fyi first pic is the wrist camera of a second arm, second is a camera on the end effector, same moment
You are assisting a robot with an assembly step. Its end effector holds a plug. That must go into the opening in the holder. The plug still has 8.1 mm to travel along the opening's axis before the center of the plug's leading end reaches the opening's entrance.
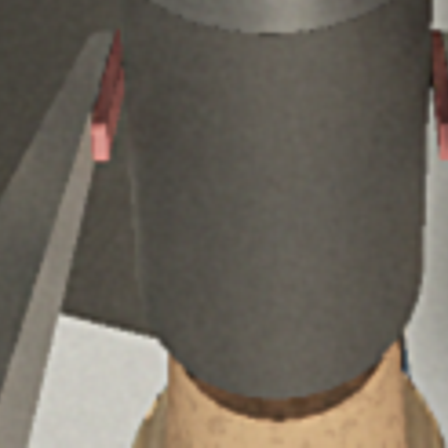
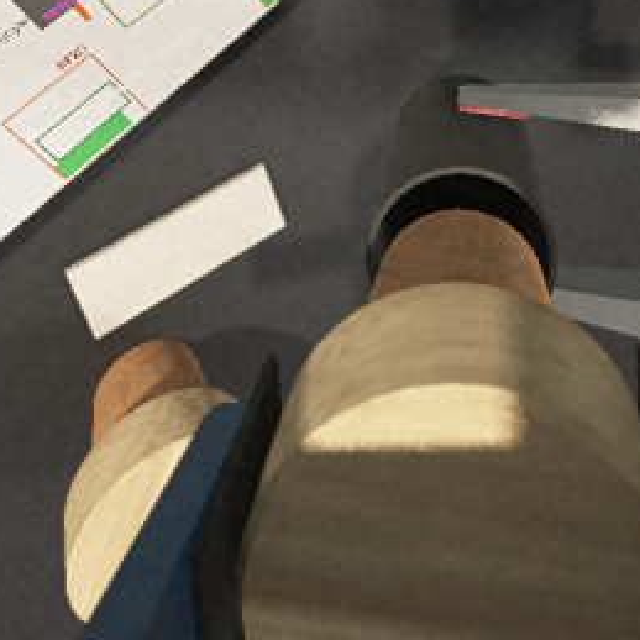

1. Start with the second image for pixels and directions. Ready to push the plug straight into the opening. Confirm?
Yes. It's lined up and straight, so slide it straight in.
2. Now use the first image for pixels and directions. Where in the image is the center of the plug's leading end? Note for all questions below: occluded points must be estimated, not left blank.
[283, 305]
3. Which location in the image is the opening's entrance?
[281, 255]
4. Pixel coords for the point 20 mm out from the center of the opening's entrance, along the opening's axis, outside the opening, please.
[283, 379]
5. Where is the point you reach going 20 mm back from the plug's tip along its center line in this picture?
[286, 425]
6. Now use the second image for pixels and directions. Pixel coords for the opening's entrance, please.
[461, 260]
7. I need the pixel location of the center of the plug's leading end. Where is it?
[460, 290]
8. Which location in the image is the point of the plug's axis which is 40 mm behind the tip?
[460, 550]
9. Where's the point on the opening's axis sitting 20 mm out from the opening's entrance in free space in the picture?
[462, 343]
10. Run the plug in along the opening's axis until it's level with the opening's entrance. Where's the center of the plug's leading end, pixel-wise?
[460, 260]
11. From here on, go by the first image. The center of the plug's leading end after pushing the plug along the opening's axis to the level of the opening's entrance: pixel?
[282, 253]
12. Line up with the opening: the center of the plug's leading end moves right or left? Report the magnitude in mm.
left, 0.1 mm
